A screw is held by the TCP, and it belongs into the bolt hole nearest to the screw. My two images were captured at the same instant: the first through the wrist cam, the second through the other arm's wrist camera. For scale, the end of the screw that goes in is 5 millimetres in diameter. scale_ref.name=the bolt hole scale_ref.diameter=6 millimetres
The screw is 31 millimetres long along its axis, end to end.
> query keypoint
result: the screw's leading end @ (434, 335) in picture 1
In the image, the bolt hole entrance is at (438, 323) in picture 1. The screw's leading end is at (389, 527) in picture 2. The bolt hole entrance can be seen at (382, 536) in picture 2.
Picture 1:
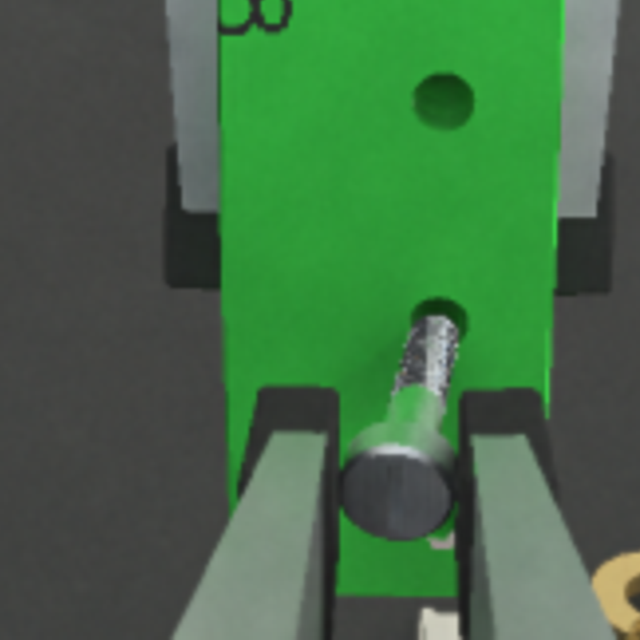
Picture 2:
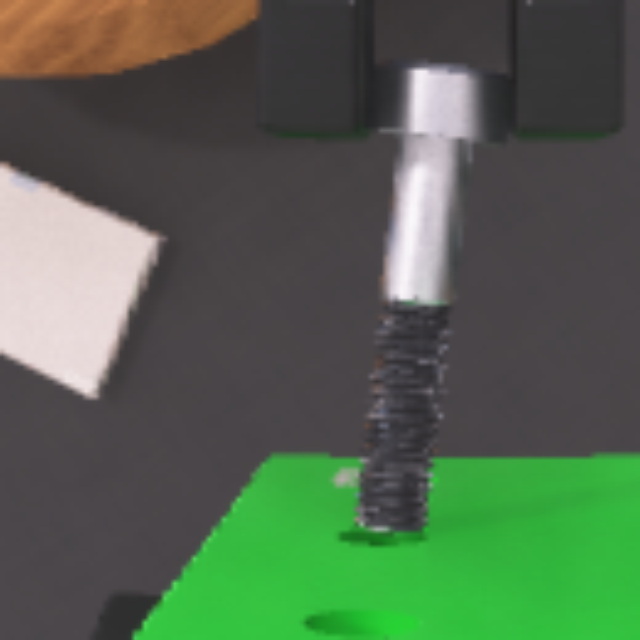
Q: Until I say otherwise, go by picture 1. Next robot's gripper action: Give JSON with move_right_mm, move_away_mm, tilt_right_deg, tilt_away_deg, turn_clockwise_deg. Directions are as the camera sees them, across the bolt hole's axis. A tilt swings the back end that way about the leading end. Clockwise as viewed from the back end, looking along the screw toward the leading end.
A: {"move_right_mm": 0.5, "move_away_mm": -1.1, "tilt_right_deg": 7, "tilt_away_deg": 1, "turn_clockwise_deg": 0}
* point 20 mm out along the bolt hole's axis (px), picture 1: (443, 421)
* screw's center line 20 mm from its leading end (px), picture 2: (425, 229)
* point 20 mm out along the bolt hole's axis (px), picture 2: (382, 234)
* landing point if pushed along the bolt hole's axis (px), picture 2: (389, 533)
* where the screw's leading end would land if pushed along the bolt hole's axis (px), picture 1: (434, 334)
